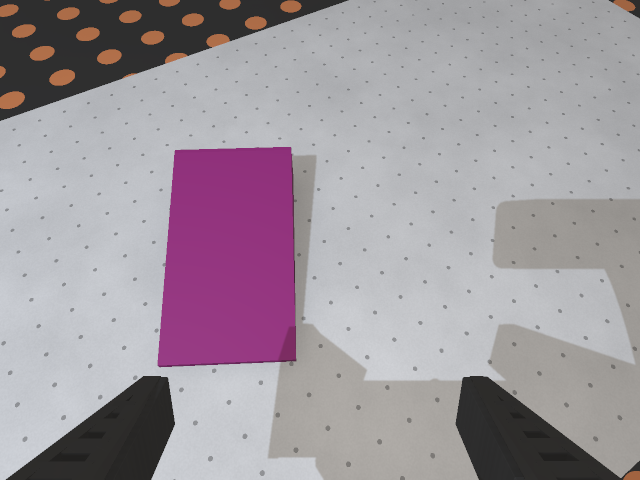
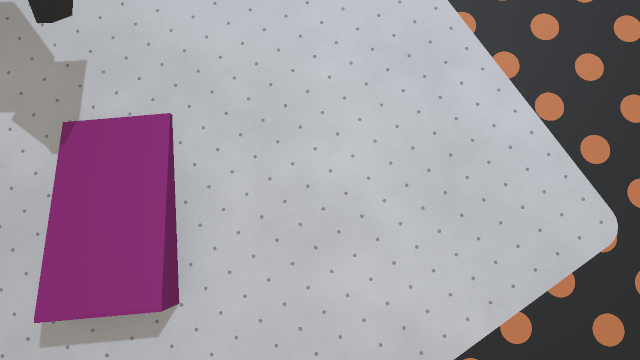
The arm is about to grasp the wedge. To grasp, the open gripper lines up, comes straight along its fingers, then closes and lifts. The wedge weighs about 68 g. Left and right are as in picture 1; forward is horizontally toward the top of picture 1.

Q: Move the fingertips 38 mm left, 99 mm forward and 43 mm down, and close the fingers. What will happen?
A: It's held firmly, and lifts cleanly.
